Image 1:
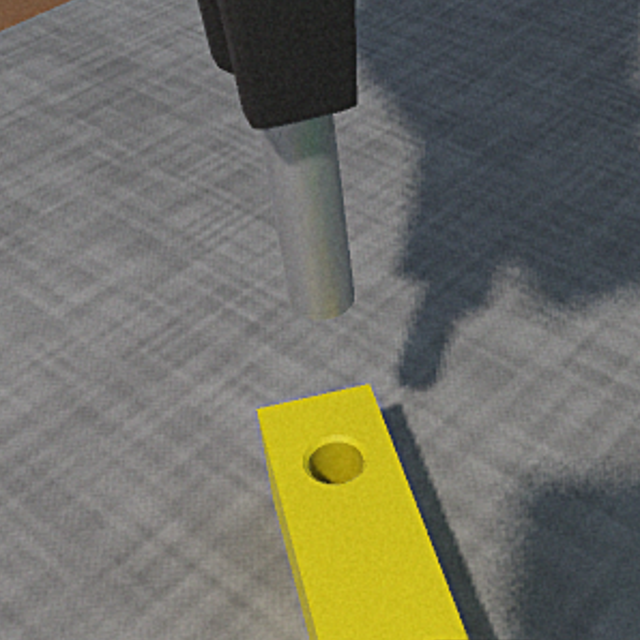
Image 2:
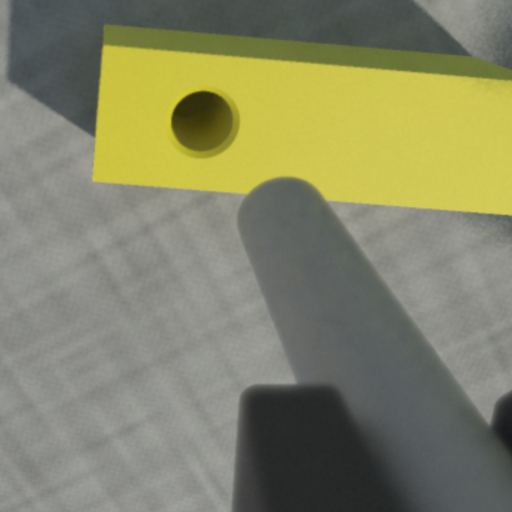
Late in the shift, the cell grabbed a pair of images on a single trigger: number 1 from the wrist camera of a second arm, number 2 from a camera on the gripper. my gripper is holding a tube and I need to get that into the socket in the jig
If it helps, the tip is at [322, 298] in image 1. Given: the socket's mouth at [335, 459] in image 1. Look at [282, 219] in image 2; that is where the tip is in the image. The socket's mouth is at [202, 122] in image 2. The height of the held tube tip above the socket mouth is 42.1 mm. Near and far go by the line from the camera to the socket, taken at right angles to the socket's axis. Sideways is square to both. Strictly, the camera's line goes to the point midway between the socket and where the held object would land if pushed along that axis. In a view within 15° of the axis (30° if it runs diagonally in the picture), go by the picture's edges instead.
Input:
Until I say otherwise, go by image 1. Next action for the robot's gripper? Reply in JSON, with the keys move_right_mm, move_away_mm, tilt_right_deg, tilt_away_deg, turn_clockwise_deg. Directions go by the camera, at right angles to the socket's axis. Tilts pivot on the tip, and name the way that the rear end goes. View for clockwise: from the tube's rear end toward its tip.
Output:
{"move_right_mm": -0.7, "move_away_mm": 3.7, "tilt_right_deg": 2, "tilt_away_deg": 0, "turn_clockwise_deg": 0}

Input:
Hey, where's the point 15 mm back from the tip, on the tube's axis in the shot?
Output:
[310, 219]

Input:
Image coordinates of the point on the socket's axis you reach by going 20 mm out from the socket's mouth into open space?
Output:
[327, 383]

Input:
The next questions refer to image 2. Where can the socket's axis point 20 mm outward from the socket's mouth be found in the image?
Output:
[220, 158]

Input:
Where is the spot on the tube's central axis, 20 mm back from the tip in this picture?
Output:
[333, 312]

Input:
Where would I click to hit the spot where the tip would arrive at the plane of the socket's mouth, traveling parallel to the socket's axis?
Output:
[225, 124]

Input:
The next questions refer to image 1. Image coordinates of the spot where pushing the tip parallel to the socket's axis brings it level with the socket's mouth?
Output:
[340, 473]

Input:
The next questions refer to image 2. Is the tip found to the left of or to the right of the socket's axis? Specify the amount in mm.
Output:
Right, 3.1 mm
